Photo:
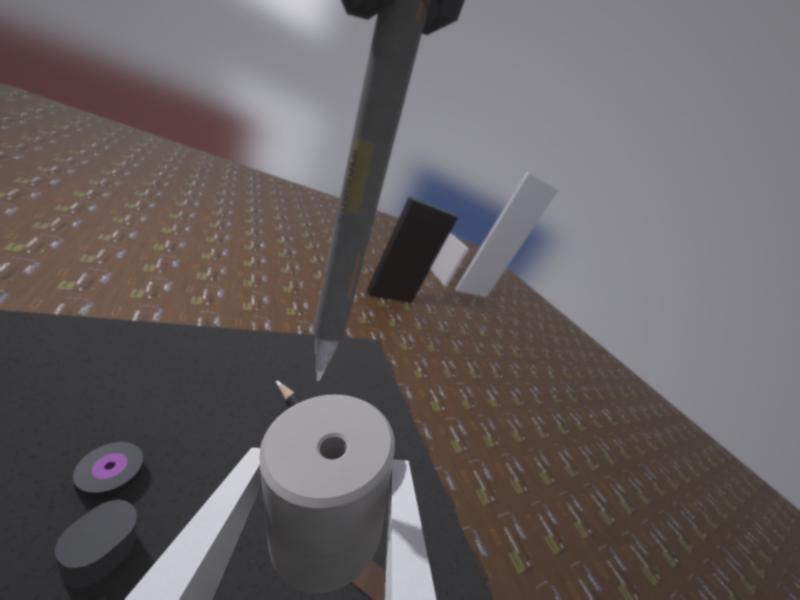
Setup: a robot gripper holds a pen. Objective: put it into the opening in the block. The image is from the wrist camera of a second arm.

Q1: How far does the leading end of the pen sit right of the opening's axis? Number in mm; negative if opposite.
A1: -5
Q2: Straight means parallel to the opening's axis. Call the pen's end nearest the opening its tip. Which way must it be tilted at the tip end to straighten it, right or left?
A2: right
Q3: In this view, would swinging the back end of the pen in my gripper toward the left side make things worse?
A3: No
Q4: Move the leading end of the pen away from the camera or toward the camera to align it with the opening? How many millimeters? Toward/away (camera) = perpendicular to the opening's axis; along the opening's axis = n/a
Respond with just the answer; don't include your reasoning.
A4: Away, 1 mm
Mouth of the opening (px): x=333, y=445
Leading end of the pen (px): x=318, y=379
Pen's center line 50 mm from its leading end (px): x=359, y=202
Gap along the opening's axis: 28 mm
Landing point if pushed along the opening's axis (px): x=317, y=449
